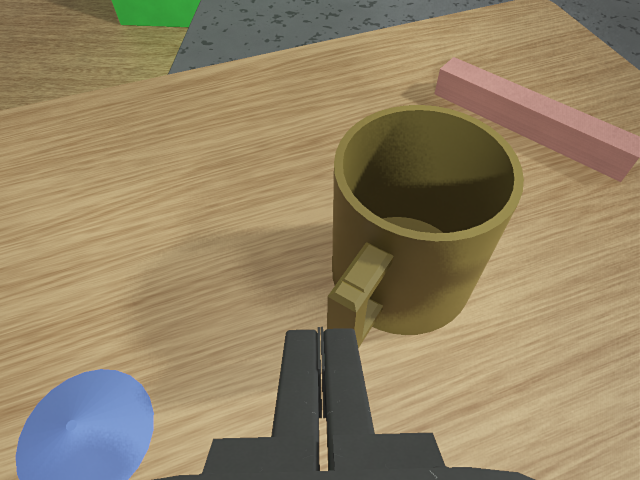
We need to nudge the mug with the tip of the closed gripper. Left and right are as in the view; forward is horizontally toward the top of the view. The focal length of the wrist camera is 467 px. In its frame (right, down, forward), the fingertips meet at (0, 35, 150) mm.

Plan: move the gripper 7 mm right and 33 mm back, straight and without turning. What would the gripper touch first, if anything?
Nothing
